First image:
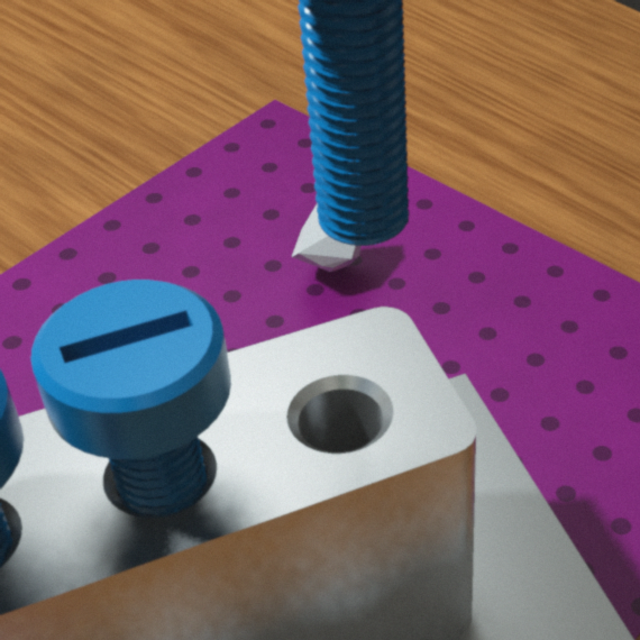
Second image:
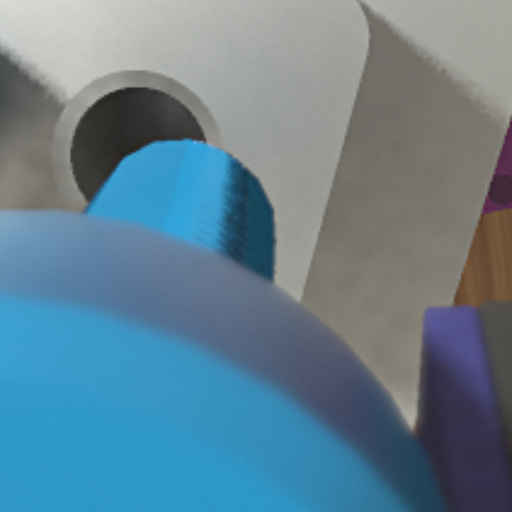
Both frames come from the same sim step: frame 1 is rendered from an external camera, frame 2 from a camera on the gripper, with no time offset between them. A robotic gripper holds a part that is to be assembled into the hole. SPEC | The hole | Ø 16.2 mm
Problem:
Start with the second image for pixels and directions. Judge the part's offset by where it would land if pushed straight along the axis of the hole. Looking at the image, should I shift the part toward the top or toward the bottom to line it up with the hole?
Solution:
Shift it toward the bottom of the image.

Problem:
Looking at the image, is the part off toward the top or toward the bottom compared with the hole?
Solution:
It's off toward the top of the image.

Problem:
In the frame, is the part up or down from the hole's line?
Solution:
It's up from the line in the frame.

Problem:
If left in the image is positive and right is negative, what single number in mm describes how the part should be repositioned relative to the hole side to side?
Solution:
+8.4 mm
